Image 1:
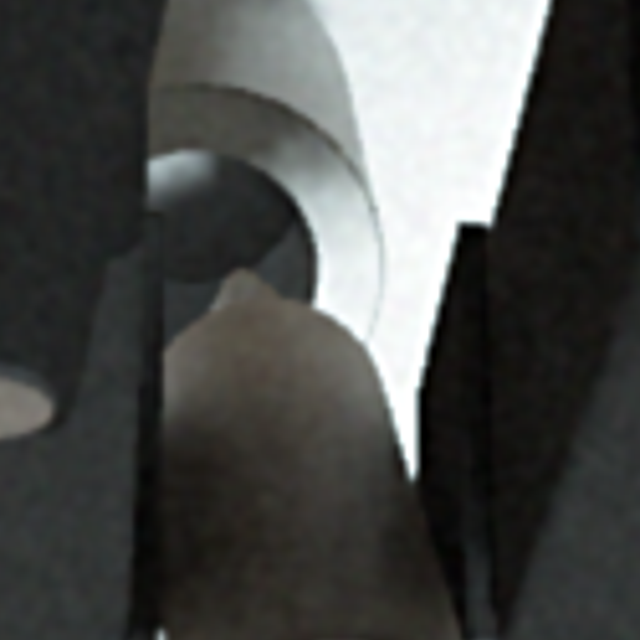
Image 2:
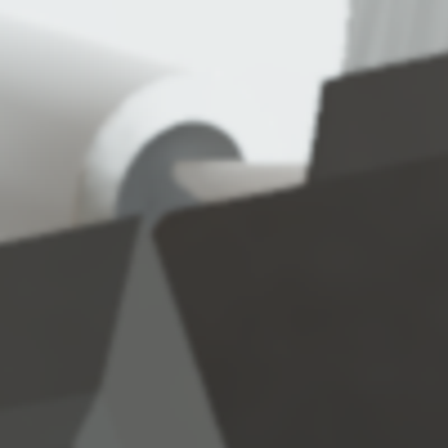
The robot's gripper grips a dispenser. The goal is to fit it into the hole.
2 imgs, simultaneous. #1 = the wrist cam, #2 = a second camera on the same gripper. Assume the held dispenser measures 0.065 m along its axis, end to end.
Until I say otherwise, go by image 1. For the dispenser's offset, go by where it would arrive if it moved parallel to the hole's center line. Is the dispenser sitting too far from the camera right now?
Yes
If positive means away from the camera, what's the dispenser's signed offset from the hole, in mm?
+0.8 mm
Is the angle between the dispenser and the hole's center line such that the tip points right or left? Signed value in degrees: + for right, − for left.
-1.9
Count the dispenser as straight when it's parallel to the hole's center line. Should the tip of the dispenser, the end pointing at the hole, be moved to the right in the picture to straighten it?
Yes
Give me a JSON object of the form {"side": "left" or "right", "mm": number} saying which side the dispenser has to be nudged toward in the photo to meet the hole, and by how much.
{"side": "left", "mm": 2.6}
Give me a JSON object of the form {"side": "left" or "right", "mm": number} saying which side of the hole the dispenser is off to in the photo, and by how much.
{"side": "right", "mm": 2.6}
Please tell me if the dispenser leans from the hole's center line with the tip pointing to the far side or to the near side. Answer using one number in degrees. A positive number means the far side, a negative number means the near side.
-0.2
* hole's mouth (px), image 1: (196, 273)
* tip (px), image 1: (242, 285)
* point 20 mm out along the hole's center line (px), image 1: (199, 390)
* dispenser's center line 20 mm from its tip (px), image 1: (264, 404)
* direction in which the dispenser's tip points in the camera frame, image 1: [-0.01, -0.38, 0.92]
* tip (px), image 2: (182, 171)
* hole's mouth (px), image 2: (183, 202)
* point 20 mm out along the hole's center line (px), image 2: (340, 263)
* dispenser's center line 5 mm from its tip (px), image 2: (218, 183)
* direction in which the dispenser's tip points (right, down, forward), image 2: [-0.61, -0.22, 0.76]
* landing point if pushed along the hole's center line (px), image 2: (180, 171)
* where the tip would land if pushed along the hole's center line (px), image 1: (242, 284)
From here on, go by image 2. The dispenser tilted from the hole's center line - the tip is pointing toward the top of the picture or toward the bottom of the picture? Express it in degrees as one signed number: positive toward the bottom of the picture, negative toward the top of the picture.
1.4
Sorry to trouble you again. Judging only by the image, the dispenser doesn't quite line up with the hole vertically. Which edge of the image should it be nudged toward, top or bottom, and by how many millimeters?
Bottom, 2.3 mm
